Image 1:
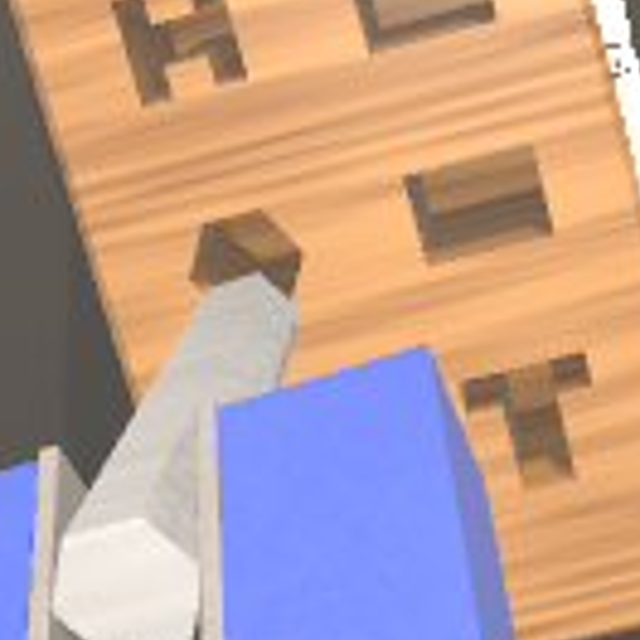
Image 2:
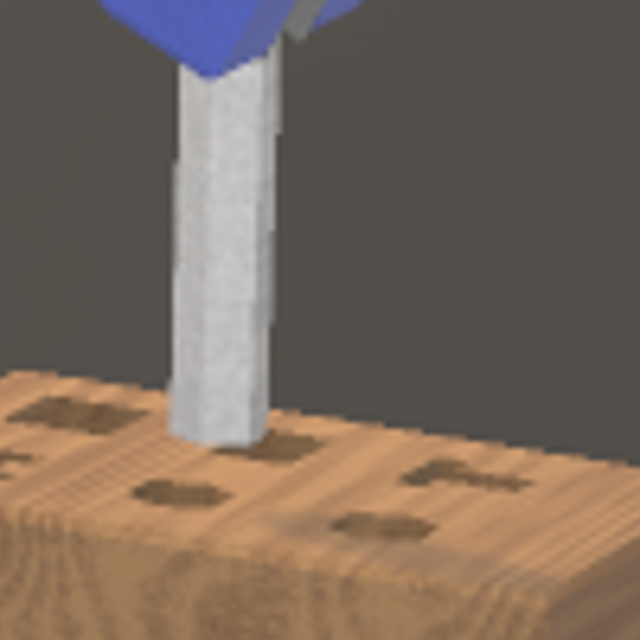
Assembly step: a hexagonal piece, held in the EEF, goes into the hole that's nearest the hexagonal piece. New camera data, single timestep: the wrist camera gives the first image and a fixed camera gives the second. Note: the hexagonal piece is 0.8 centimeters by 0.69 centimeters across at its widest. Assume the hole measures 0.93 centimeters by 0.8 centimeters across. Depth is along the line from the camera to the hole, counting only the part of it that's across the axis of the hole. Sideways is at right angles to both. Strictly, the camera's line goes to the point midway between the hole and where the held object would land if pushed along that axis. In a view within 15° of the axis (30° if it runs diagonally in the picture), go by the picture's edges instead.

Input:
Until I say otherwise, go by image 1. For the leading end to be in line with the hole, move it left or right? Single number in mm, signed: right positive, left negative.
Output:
-2.0
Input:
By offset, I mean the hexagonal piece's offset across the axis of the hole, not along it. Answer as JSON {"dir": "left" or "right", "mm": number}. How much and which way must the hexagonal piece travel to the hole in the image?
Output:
{"dir": "left", "mm": 2.0}
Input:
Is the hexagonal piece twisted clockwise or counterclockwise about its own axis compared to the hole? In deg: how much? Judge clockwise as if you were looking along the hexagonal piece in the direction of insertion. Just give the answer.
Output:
counterclockwise, 4°
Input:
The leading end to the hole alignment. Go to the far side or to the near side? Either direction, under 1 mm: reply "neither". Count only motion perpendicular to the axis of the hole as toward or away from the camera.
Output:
near side
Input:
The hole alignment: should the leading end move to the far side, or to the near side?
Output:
near side
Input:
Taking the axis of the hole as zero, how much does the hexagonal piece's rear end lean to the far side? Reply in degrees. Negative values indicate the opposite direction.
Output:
0
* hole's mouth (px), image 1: [246, 266]
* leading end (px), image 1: [248, 324]
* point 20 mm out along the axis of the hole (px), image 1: [208, 339]
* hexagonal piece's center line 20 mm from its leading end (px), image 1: [209, 411]
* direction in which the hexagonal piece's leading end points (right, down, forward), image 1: [0.18, -0.20, 0.96]
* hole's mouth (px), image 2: [181, 494]
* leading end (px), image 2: [218, 434]
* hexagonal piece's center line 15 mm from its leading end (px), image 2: [223, 253]
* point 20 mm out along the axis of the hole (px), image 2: [188, 255]
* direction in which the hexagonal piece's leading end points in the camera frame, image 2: [-0.08, 0.93, 0.36]
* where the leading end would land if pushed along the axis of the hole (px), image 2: [216, 500]
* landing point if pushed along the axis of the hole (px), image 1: [257, 304]
